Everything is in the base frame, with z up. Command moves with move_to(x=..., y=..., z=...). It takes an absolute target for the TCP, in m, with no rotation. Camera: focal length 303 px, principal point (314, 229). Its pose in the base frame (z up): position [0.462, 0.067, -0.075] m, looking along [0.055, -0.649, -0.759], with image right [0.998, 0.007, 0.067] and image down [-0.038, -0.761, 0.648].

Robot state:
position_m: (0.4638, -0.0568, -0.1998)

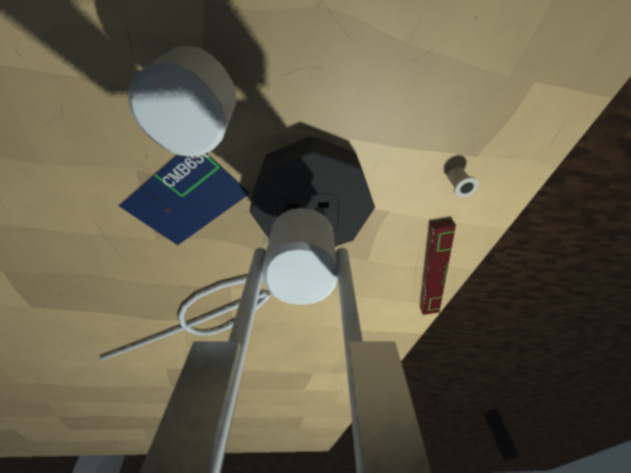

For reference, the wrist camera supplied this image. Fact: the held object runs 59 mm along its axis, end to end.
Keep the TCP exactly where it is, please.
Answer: move_to(x=0.4638, y=-0.0568, z=-0.1998)
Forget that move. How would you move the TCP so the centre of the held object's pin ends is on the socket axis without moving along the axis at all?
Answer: move_to(x=0.4676, y=-0.0620, z=-0.1998)
